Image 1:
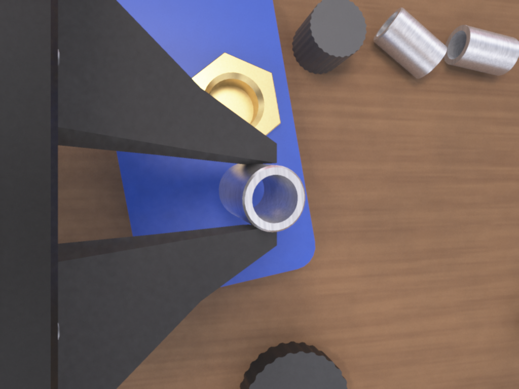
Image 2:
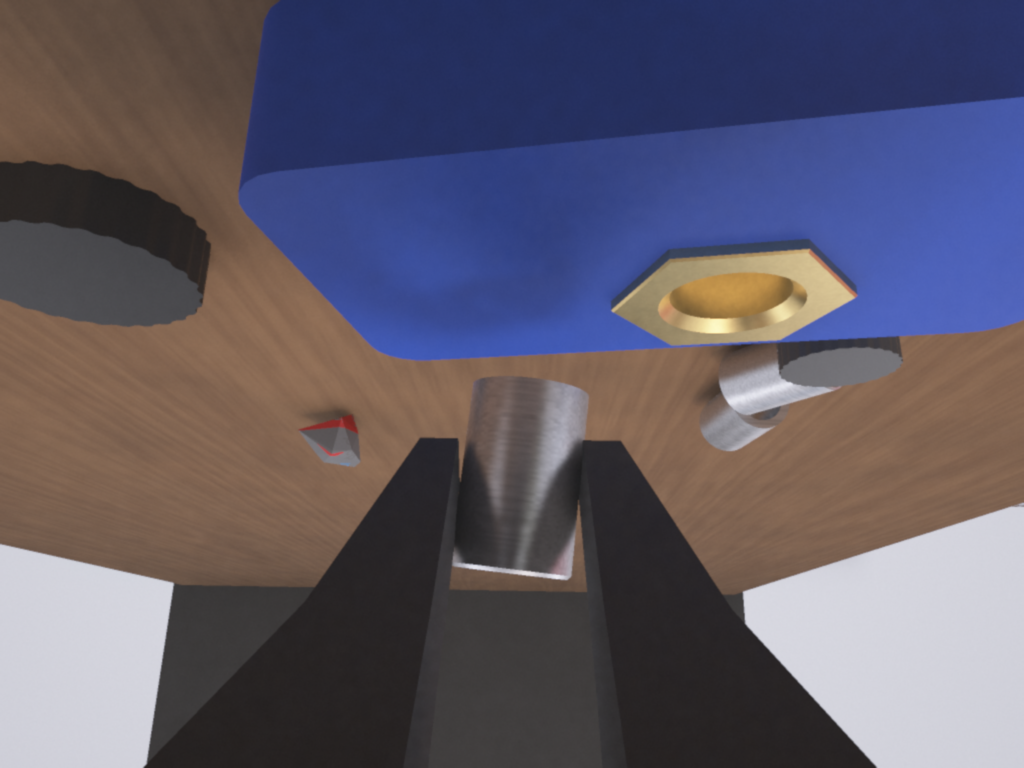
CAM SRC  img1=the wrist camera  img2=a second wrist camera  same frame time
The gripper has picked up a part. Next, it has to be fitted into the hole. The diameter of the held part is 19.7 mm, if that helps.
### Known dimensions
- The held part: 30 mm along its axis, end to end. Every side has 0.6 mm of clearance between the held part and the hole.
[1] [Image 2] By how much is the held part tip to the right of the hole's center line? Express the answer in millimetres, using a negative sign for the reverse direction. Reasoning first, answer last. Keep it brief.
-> Tip at x=530, y=391, hole at x=731, y=305
Gap along the axis ≈ 15.6 mm
Pushed straight in, it lands at x=531, y=306
Its miss has a component of 199.3 px to the left
Scale that way ≈ 5.81 px/mm
Offset = 199.3 / 5.81 = 34.3 mm
So: -34.3

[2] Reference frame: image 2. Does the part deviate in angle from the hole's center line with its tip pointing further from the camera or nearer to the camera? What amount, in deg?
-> nearer, 5°

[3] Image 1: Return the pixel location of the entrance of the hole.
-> x=233, y=103

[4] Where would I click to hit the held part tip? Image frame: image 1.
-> x=245, y=189

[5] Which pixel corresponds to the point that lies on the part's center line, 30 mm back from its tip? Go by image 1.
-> x=275, y=199

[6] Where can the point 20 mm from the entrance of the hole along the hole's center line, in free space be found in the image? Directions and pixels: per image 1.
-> x=243, y=91

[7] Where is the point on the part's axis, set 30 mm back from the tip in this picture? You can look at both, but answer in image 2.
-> x=509, y=572

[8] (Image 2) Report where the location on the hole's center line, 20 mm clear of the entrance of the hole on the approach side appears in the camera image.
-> x=739, y=416

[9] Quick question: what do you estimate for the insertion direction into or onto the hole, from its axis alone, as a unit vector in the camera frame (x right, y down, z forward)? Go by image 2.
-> [0.02, -0.95, 0.33]

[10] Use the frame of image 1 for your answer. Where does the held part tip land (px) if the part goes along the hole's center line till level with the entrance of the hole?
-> x=238, y=190

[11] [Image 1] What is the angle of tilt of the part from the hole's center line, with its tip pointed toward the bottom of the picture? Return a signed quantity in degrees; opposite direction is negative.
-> -6

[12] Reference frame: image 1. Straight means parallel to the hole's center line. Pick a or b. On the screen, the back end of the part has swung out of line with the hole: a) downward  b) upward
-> a
